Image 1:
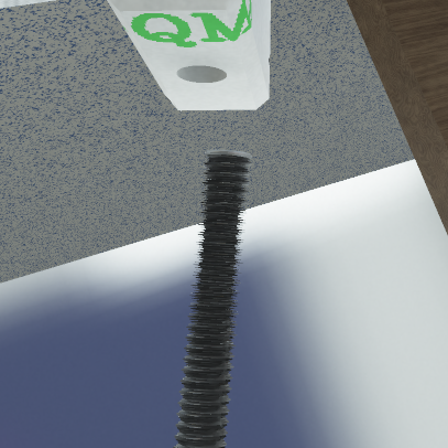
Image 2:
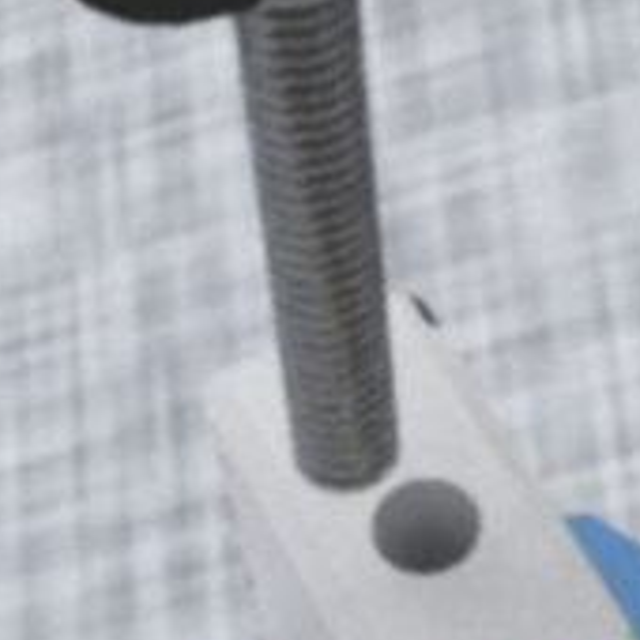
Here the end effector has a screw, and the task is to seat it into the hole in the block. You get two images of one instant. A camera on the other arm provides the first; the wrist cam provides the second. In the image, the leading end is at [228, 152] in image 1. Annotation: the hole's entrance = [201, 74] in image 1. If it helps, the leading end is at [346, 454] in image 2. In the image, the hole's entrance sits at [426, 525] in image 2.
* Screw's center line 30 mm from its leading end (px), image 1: [202, 418]
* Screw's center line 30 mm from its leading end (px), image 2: [299, 38]

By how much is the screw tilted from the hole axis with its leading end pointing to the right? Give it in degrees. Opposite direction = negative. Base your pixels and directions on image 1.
3
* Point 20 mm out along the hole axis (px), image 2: [400, 331]

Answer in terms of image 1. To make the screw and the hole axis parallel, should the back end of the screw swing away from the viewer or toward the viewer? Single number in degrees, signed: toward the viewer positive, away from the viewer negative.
8
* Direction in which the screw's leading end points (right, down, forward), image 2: [0.01, 0.71, 0.70]
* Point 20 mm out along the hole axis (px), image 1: [193, 235]
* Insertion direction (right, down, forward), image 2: [0.01, 0.60, 0.80]
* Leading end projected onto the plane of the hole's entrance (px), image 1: [231, 75]
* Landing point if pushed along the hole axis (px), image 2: [362, 546]
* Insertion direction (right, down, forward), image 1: [-0.01, -0.92, 0.38]
